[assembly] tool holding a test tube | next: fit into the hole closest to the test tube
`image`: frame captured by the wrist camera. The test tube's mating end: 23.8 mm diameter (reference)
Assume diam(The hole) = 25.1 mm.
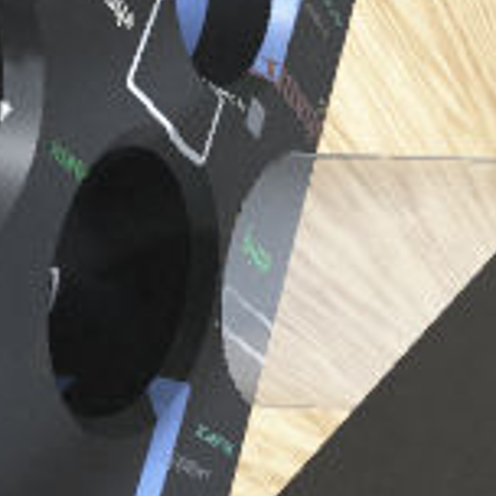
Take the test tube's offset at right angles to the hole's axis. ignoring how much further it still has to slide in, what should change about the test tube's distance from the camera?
make it closer
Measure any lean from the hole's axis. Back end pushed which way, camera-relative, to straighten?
Away from the camera.
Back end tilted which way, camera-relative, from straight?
Toward the camera.
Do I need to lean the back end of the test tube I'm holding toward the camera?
No.
